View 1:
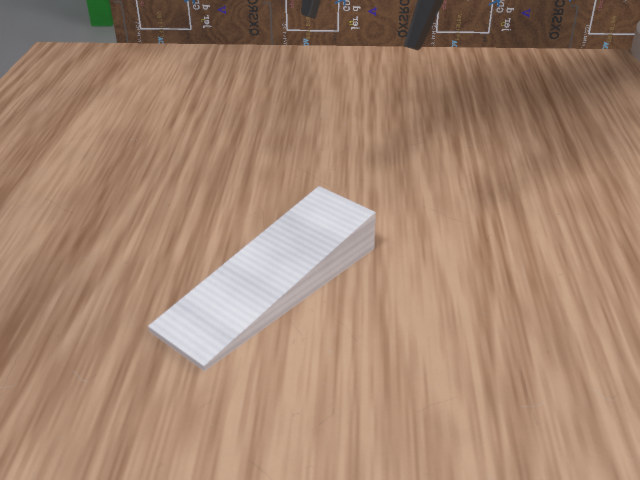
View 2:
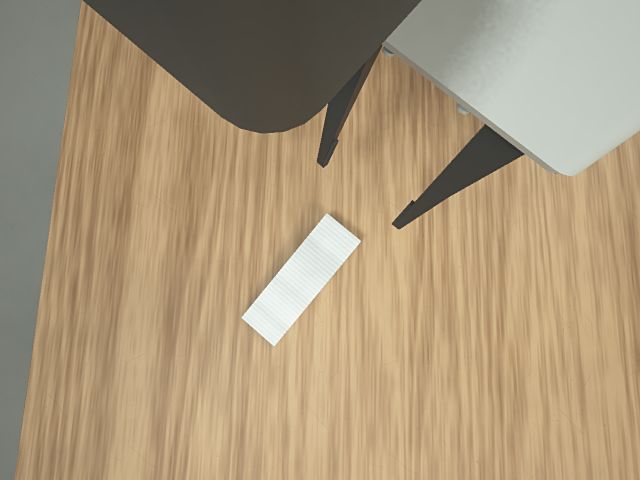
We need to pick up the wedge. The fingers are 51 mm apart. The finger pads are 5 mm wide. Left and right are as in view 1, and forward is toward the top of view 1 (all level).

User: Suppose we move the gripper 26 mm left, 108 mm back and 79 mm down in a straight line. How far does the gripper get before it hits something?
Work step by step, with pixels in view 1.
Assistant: Path of the gripper's tip: (357, 31) to (293, 350)
Height above the table: 101 mm to 22 mm
Nothing is in the way.
Answer: All the way
